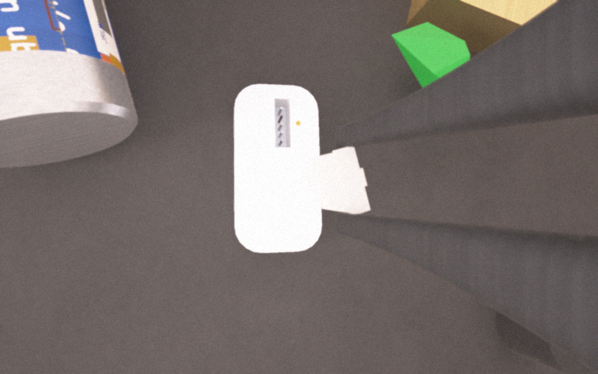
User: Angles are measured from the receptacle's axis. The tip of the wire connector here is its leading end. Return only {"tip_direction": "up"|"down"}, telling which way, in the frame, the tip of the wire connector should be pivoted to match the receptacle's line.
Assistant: {"tip_direction": "down"}
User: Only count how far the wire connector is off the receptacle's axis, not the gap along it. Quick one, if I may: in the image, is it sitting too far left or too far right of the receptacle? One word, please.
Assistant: right
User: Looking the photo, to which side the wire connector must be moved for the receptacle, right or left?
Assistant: Left
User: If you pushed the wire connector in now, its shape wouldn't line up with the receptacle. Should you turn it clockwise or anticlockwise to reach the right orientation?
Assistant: Turn it clockwise.
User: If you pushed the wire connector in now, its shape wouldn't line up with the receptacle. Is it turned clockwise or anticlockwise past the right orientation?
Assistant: It's turned anticlockwise past it.
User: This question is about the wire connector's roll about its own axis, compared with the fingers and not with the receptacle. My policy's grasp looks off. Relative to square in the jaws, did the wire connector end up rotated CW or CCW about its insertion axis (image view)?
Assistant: CCW
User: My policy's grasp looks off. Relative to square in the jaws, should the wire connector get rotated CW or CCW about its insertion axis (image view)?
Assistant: CW
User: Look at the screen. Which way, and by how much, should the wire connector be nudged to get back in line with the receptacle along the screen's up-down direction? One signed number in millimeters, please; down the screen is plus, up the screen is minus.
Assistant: -21.8 mm
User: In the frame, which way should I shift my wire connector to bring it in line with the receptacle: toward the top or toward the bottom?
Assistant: top
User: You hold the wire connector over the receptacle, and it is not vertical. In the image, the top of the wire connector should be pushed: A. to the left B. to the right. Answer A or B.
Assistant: A
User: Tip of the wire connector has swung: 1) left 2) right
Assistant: 1
